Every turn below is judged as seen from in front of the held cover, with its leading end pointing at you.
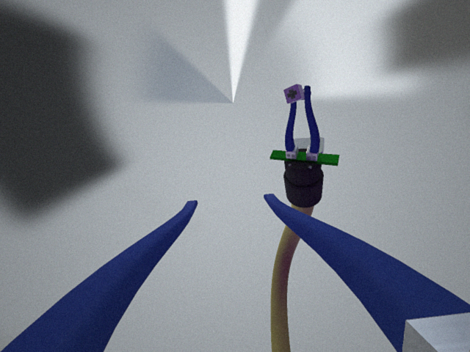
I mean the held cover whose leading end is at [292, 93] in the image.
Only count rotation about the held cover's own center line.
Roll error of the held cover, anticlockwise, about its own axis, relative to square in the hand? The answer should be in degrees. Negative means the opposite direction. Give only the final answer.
18

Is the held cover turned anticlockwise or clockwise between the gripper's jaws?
Anticlockwise

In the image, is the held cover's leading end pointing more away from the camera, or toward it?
Toward
